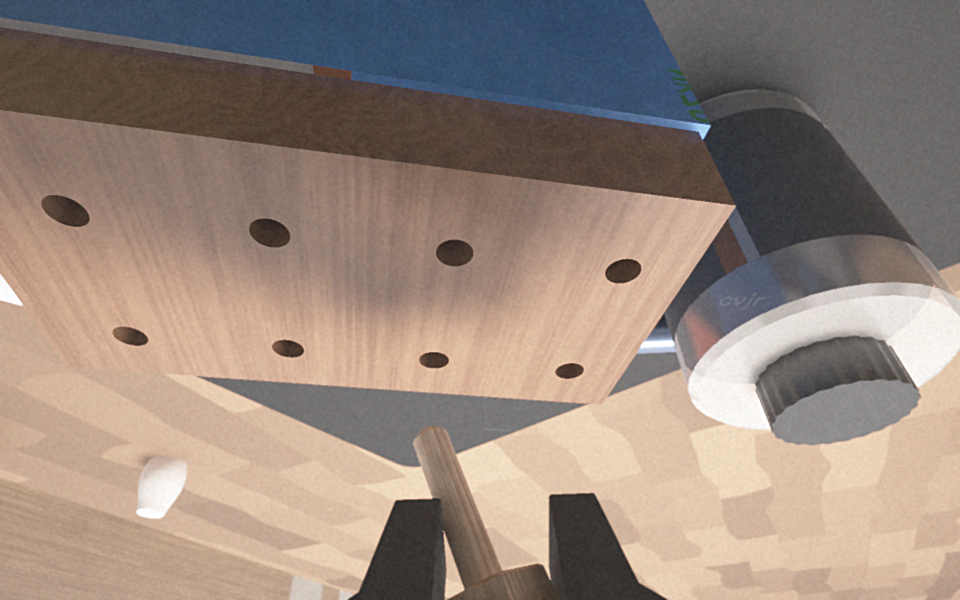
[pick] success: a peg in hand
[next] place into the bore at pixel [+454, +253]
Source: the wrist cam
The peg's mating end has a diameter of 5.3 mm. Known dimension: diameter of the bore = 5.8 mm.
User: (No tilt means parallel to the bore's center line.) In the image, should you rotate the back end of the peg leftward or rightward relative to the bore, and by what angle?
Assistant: Leftward, 21°
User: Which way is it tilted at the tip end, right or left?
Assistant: left
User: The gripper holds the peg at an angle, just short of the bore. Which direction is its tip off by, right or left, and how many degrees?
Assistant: Left, 21 degrees
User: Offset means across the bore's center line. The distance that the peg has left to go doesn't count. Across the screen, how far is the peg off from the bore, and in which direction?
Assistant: 3.2 mm to the left
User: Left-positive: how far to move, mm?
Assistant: -3.2 mm
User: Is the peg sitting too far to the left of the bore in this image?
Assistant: Yes
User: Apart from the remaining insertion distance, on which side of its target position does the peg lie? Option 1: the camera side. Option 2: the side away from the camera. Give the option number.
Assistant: 2
